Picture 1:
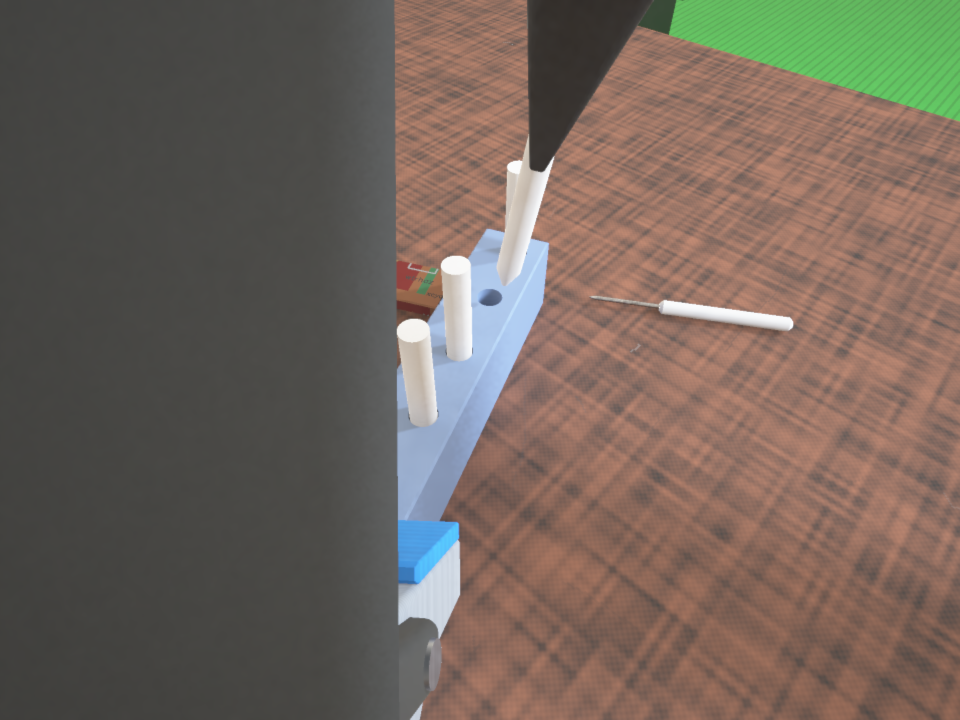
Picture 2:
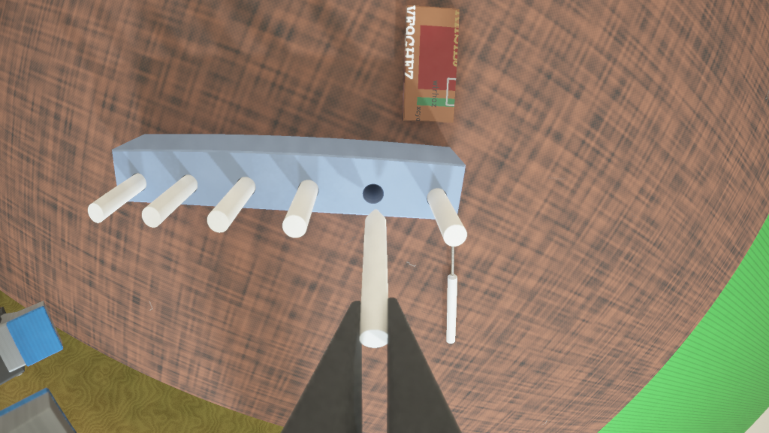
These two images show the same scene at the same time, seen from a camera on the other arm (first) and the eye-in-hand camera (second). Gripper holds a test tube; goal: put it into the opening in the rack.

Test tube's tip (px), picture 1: [504, 284]
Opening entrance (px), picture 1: [489, 297]
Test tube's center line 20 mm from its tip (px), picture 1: [515, 243]
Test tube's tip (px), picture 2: [375, 211]
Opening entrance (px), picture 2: [373, 193]
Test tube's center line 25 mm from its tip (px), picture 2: [375, 247]
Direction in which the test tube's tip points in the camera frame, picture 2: [-0.01, -0.56, 0.83]
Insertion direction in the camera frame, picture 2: [-0.05, -0.41, 0.91]
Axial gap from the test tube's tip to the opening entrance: 7.2 mm
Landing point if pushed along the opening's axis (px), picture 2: [375, 205]
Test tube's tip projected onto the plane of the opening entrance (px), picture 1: [504, 298]

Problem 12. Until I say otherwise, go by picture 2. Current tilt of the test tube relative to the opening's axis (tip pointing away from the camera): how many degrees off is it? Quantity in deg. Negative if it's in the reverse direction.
-9.8

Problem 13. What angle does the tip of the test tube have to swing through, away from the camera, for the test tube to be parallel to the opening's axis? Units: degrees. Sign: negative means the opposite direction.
9.8

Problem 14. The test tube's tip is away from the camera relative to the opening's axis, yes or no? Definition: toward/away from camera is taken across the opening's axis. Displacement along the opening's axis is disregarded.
Yes

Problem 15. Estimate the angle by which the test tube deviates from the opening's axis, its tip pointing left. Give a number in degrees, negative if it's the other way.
-2.9

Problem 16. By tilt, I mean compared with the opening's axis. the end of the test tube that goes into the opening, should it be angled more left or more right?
left
